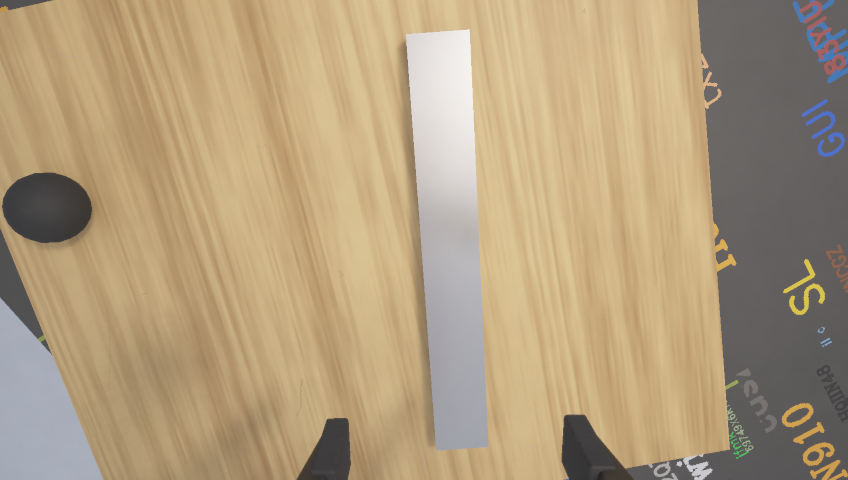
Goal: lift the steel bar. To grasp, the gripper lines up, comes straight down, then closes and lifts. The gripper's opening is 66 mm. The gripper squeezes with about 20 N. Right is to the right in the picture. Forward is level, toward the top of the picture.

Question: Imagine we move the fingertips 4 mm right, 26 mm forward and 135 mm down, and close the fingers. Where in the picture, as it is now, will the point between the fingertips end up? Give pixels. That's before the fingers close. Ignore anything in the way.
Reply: (446, 251)

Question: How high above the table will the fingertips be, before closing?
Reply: 11 mm

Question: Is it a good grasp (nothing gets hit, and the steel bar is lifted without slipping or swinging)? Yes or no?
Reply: Yes

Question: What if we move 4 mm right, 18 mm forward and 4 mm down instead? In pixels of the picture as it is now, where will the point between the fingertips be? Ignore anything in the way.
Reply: (467, 381)

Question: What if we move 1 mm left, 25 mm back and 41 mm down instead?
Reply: (445, 431)

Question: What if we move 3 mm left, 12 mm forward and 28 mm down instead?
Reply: (443, 362)
